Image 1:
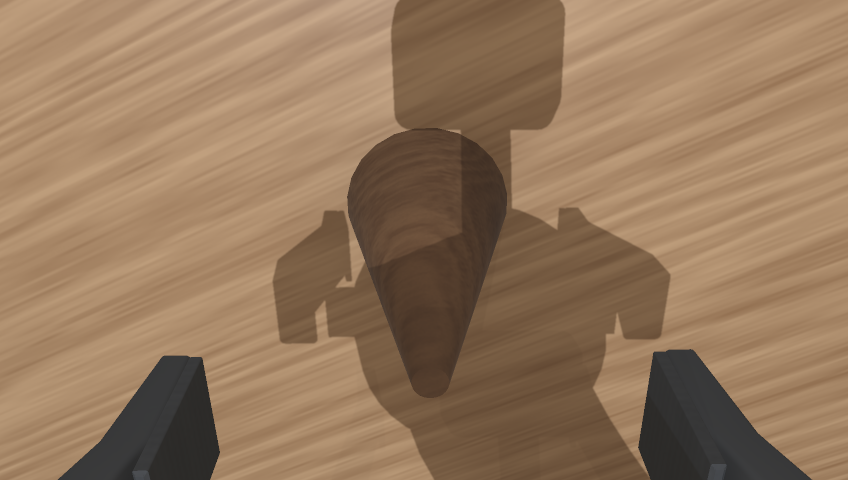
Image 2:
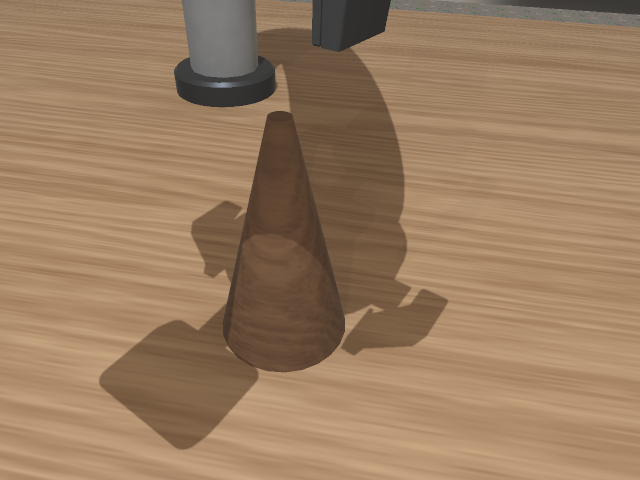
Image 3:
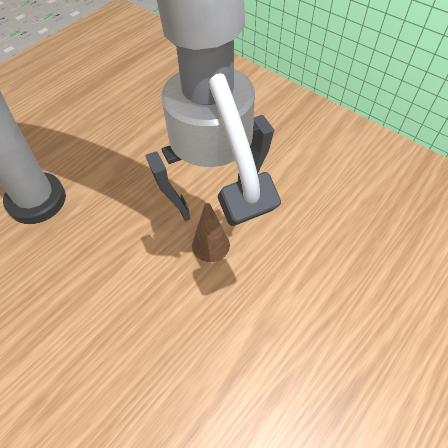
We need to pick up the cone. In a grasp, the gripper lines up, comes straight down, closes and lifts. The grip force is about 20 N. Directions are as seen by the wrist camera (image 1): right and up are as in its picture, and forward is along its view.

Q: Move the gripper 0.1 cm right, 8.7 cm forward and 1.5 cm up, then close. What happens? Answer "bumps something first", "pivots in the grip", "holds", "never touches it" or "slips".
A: holds
